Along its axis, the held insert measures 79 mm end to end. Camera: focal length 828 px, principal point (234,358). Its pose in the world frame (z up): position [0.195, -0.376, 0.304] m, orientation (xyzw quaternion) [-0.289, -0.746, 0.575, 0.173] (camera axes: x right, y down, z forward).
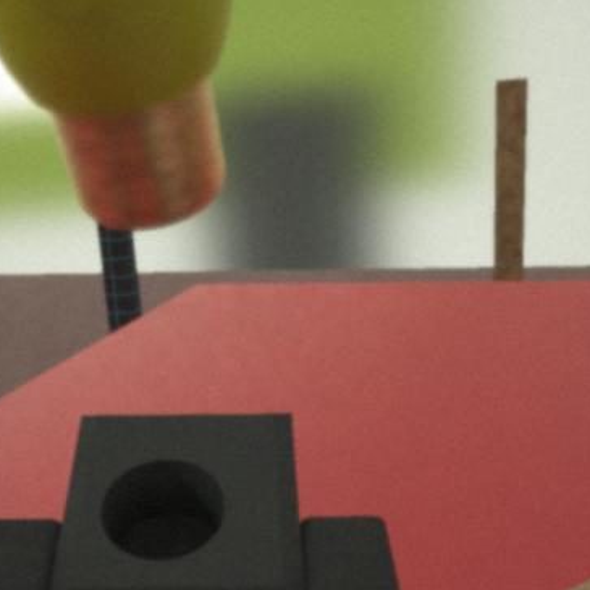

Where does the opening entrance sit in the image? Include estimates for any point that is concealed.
(163,507)
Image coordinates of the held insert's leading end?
(152,186)
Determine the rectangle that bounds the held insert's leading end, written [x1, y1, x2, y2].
[82, 146, 222, 231]
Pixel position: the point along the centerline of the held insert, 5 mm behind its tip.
(134,112)
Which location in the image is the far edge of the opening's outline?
(158,460)
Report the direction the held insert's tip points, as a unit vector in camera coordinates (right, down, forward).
[0.13, 0.68, 0.72]
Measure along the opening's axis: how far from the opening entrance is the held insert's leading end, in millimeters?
29.7 mm
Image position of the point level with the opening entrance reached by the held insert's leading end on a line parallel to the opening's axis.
(179,492)
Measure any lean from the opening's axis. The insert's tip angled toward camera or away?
away
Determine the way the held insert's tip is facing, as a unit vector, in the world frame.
[-0.37, -0.35, -0.86]
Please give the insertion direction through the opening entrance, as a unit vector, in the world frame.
[-0.24, -0.38, -0.89]
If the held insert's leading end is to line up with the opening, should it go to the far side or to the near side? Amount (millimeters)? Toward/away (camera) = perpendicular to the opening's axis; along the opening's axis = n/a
Near side, 1.4 mm
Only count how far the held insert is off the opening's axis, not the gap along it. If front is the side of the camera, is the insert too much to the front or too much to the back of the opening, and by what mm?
Too much to the back, 1.4 mm.
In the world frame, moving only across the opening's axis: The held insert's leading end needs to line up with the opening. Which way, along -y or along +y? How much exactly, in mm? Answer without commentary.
+y, 0.2 mm
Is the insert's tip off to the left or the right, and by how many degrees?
The right, 7°
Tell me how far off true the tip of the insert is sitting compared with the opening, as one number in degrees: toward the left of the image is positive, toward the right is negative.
-7°
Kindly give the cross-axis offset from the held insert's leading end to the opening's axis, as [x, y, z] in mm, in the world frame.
[1.9, 0.2, -0.6]
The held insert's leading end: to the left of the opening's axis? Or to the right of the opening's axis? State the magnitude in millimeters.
Right, 1.5 mm
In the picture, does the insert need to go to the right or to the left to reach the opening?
It needs to go to the left.
